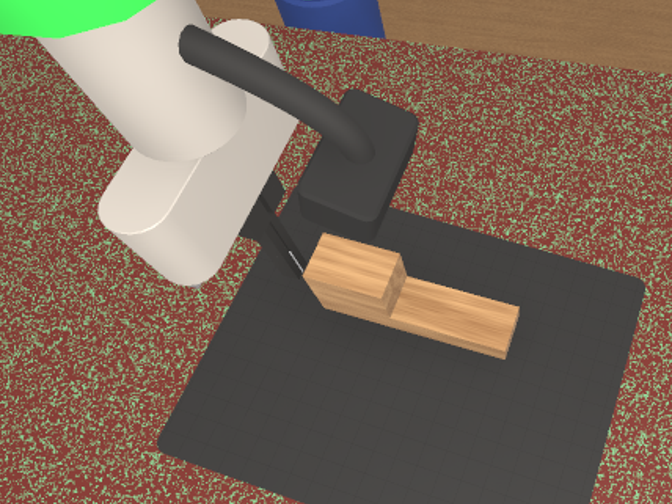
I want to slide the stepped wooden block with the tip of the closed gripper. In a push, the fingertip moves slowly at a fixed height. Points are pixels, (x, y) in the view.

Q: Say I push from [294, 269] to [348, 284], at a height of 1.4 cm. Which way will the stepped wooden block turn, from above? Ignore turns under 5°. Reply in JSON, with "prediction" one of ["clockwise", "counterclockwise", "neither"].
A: {"prediction": "neither"}
